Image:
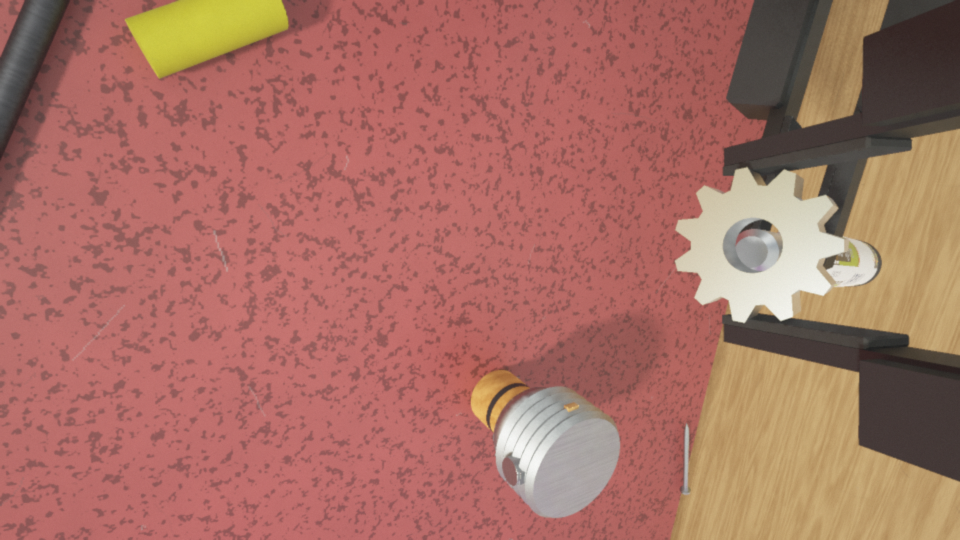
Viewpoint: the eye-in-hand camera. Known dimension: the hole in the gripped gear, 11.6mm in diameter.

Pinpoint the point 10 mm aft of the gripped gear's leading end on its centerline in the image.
(753, 245)

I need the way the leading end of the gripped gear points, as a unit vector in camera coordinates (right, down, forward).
[0.59, -0.04, 0.80]

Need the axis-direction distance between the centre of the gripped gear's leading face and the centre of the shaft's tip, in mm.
6.7 mm

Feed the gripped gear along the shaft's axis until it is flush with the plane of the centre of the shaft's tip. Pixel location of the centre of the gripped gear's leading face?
(772, 246)

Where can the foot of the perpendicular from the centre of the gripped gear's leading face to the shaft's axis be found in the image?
(741, 251)

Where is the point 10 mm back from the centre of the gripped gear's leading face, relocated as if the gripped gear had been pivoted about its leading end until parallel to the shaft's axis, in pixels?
(748, 243)

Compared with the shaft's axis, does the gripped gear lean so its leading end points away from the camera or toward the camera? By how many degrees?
away, 6.5°

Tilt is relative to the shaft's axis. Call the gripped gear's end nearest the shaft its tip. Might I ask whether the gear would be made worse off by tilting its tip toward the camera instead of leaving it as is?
No

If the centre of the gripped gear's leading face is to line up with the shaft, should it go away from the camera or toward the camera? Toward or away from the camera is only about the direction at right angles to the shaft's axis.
away

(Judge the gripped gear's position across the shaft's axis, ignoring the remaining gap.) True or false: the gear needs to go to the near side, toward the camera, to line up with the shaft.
False

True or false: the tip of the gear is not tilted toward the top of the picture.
False

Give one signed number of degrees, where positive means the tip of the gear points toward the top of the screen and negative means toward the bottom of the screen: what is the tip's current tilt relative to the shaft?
1.9

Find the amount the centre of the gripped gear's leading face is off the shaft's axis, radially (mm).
4.8 mm
